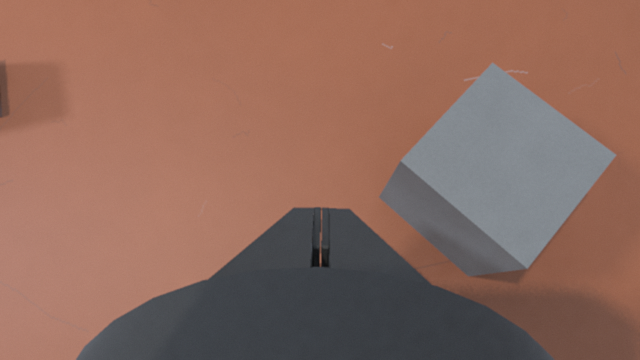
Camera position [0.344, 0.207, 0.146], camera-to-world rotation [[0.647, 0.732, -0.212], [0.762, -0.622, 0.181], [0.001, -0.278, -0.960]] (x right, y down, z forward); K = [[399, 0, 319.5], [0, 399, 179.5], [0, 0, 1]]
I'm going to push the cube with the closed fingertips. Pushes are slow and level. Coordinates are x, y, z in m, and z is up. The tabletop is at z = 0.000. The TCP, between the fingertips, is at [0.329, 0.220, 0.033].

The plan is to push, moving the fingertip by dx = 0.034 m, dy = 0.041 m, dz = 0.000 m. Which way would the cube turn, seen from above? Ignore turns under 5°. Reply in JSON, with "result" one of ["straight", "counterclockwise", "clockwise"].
{"result": "counterclockwise"}

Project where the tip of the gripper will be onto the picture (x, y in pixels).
[507, 221]

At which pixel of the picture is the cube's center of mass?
[479, 179]

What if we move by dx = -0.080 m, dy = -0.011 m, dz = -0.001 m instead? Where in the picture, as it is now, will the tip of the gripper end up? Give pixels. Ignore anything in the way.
[137, 60]

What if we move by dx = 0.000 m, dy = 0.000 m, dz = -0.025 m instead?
[320, 237]

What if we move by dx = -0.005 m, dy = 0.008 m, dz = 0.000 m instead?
[330, 195]
